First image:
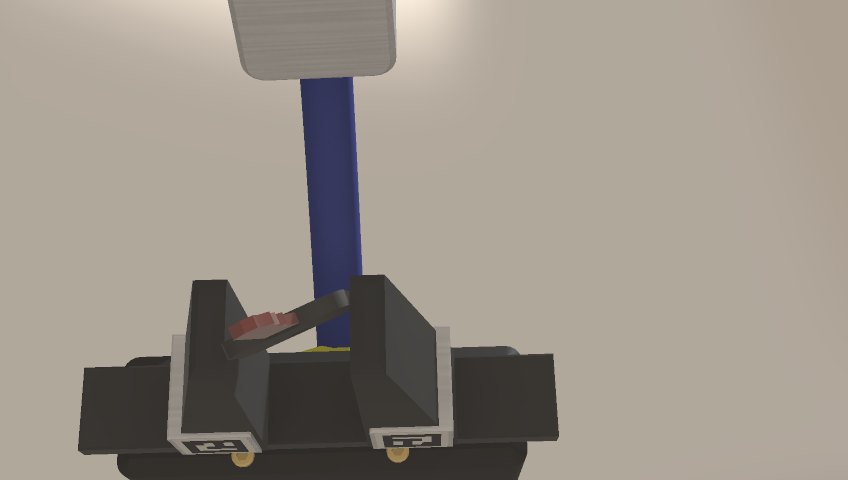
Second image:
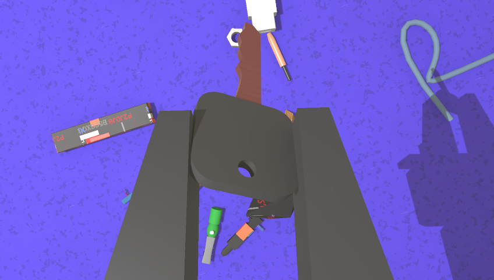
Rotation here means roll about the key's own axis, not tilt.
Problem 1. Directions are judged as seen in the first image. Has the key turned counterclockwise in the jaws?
yes
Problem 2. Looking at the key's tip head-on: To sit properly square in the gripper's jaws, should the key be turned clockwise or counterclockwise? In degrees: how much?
clockwise, 23 degrees
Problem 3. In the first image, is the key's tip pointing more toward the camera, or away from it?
toward
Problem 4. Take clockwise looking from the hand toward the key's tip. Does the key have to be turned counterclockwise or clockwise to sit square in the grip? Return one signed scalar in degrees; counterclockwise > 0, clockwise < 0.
+23
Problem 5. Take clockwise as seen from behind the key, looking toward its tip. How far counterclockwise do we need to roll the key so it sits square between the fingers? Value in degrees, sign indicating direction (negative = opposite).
+23
